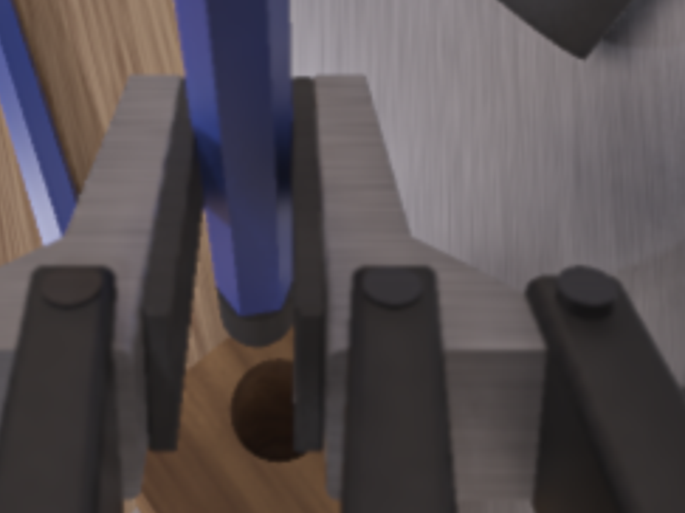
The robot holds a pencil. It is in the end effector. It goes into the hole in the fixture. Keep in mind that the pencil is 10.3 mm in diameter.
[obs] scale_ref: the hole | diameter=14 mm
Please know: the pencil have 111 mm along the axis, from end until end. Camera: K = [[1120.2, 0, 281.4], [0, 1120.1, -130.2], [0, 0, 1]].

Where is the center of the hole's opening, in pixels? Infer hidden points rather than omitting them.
(279, 409)
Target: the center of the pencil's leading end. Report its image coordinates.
(258, 311)
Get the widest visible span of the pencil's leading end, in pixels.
62
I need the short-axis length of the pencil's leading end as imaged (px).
60
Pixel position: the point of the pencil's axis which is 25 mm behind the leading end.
(251, 230)
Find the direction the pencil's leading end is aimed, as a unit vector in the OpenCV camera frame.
[0.02, 0.68, 0.74]
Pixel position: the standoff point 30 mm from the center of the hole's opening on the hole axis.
(277, 330)
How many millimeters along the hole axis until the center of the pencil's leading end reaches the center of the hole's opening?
17.1 mm
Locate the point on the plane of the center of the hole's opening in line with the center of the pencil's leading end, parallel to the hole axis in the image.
(260, 356)
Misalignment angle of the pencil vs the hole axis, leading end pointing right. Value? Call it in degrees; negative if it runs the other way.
1
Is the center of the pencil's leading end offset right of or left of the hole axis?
left
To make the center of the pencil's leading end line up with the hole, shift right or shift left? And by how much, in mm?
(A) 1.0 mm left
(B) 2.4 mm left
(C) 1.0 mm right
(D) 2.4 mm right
D
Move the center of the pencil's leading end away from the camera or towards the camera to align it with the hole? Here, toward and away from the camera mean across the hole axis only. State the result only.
towards
